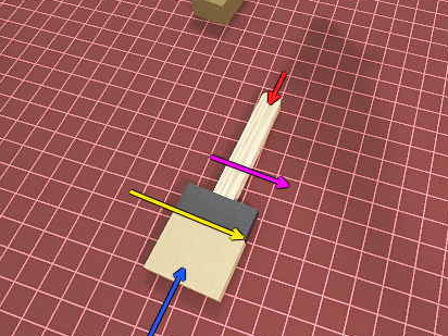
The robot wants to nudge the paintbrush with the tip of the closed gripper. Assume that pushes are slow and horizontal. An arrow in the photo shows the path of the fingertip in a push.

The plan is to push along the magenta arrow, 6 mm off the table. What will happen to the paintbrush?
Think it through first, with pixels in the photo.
The push goes from (211, 156) to (287, 185).
In the photo, it goes mostly right.
The center of mass is at (221, 204).
The push's line passes above the center of mass.
Pushing right, above the center of mass, turns it clockwise.
Answer: It slides, and turns clockwise by about 40° (seen from above).
